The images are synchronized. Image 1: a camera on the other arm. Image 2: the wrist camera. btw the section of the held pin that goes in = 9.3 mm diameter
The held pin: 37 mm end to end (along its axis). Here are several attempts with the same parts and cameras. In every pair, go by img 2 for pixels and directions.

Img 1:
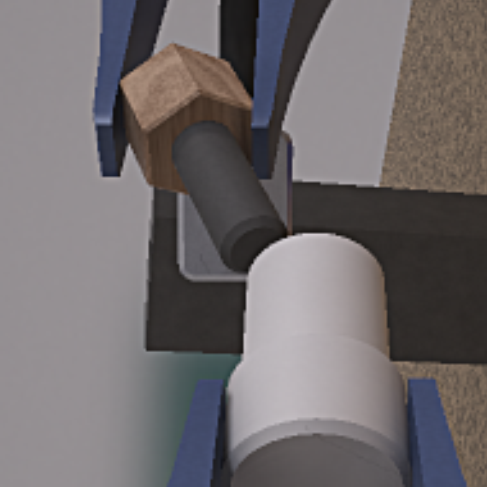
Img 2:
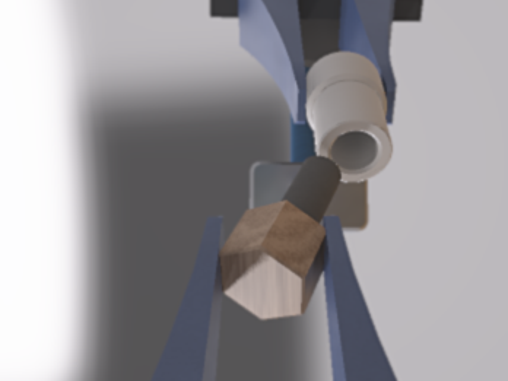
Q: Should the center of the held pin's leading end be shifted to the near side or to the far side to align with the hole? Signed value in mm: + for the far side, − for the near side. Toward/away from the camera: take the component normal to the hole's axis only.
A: -1
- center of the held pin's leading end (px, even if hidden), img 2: x=322, y=170
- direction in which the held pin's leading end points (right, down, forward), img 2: [0.34, -0.54, 0.77]
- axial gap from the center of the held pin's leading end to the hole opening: 4 mm

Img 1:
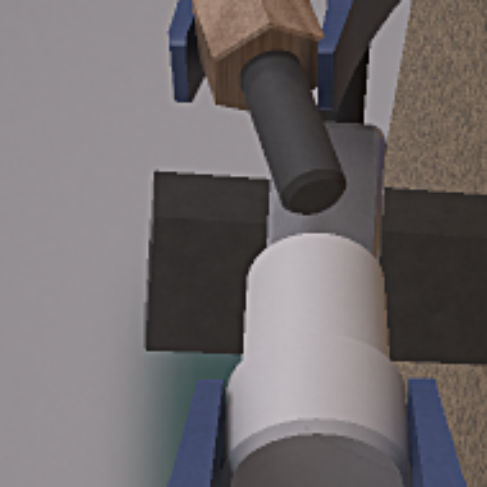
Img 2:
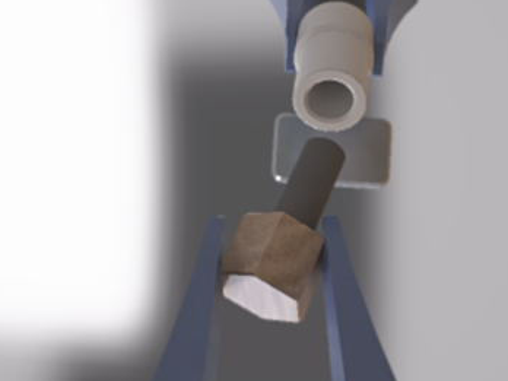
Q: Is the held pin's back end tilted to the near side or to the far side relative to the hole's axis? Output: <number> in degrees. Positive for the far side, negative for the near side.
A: +16
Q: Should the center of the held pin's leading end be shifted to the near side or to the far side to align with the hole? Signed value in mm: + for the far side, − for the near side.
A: -2
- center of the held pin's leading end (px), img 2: x=326, y=148
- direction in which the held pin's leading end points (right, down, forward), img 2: [0.37, -0.75, 0.54]
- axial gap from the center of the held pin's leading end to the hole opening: 15 mm
